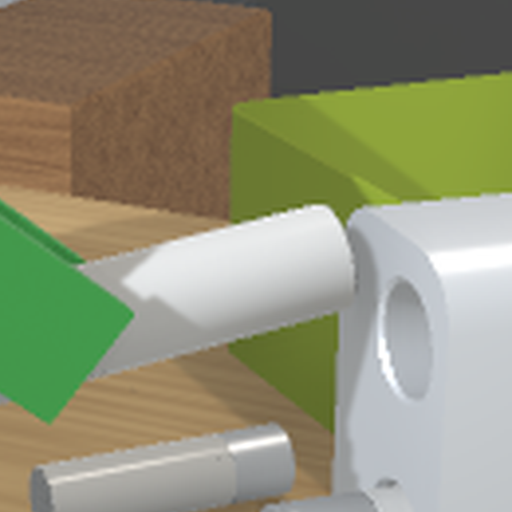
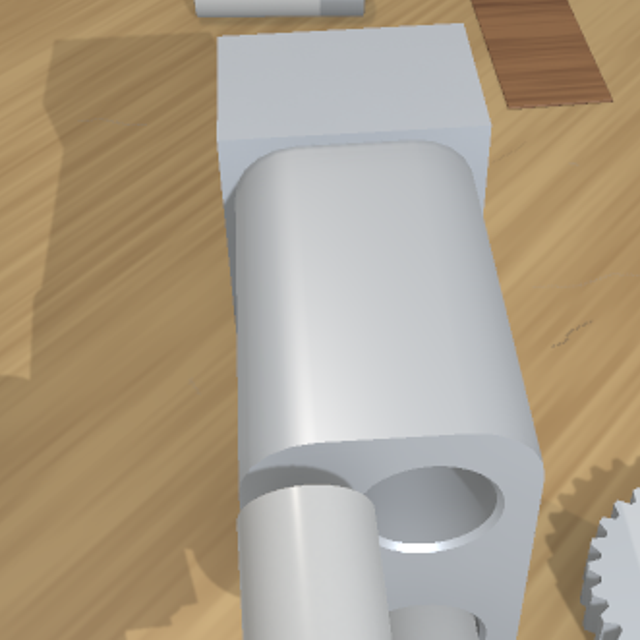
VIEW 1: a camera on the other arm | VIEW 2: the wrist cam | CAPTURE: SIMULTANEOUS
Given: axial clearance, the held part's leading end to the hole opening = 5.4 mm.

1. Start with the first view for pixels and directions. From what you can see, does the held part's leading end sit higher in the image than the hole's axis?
yes

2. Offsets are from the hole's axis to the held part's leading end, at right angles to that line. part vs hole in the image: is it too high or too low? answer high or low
high
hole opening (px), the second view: x=429, y=511
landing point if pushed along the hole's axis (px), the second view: x=303, y=480

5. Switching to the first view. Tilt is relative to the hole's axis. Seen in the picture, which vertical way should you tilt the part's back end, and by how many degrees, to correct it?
Up, 8°

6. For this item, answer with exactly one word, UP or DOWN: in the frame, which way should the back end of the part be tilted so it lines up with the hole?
UP
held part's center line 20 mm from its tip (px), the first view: x=223, y=285
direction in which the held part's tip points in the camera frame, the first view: [0.91, -0.25, 0.34]
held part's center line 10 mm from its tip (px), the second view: x=312, y=588
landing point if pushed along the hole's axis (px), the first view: x=363, y=253

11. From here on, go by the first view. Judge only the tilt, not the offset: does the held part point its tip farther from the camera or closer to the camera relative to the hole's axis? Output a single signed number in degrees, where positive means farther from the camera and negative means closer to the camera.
-1

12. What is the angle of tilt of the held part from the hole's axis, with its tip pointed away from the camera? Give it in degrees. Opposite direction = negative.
-1
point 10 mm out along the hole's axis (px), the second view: x=439, y=575

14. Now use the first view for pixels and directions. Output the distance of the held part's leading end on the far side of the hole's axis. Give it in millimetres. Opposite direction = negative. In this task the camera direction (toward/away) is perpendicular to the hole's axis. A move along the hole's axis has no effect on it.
12.6

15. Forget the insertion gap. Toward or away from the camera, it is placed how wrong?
Too far away from the camera
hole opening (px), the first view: x=404, y=341
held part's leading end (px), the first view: x=333, y=256
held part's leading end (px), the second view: x=305, y=514
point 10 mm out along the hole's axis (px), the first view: x=347, y=348
